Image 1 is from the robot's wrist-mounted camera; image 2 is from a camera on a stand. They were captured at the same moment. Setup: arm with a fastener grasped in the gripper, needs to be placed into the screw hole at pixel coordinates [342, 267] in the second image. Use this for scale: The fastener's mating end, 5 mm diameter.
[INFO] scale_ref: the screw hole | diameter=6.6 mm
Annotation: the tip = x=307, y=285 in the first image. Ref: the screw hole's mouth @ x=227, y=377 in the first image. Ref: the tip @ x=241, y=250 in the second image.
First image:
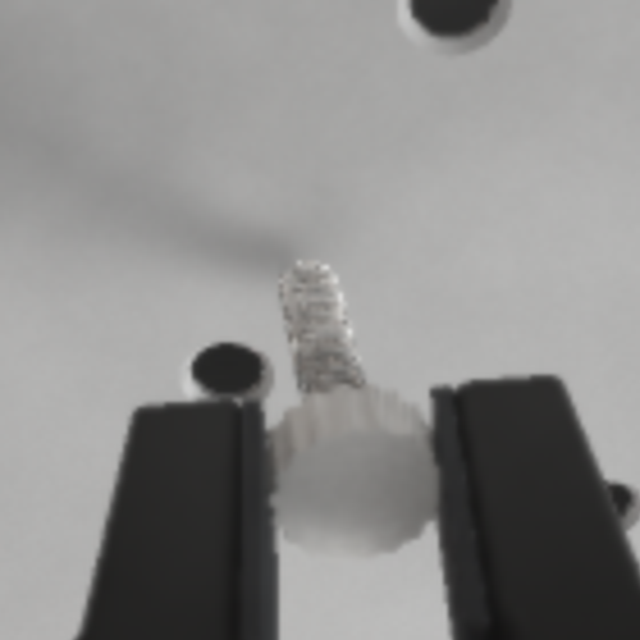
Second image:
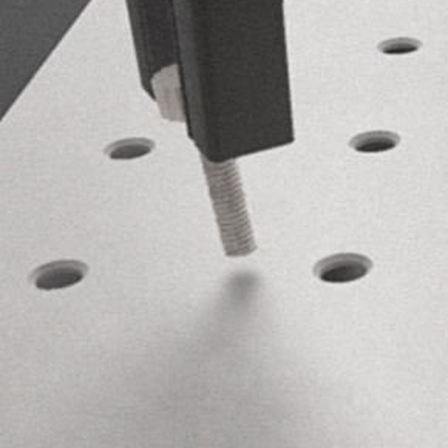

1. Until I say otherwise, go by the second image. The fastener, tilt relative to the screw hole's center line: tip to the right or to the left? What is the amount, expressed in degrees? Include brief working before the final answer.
Tip at x=241, y=250
10 mm back along its center line: x=224, y=183
If it were straight, that would be at x=231, y=185
The difference has a component of 6.8 px to the left
At about 7.57 px/mm, that's 6.8 / 7.57 = 0.9 mm
Its tail end leans asin(0.9 / 10) = 5° that way, so its tip points to the right
Final answer: right, 5 degrees
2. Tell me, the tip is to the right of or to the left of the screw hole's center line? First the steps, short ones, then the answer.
Tip at x=241, y=250, screw hole at x=342, y=267
Gap along the axis ≈ 2.6 mm
Pushed straight in, it lands at x=243, y=266
Its miss has a component of 97.8 px to the left
Scale that way ≈ 7.37 px/mm
Offset = 97.8 / 7.37 = 13.3 mm
Final answer: left
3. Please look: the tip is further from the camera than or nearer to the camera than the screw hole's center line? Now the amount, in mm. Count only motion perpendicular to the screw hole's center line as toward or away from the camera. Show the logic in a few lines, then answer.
The second image: tip at x=241, y=250, screw hole at x=342, y=267
The first image: tip at x=307, y=285, screw hole at x=227, y=377
Let g be the gap along the axis, d the offset away from the second image's camera, and s the offset to the right in the second image
s ≈ -13.3 mm
In the second image it looks 3.9 mm out along the axis: 0.87 g + 0.49 d + 0.02 s = 3.9
In the first image it looks 6.4 mm across the axis (right is positive): 0.98 d - 0.19 s = 6.4
Solving: g = 2.6 mm, d = 4.0 mm
Final answer: further, 4.0 mm
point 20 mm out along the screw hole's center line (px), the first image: x=223, y=545
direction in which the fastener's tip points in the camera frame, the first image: [-0.12, -0.59, 0.80]
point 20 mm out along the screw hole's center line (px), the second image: x=327, y=135
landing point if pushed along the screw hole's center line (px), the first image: x=307, y=267
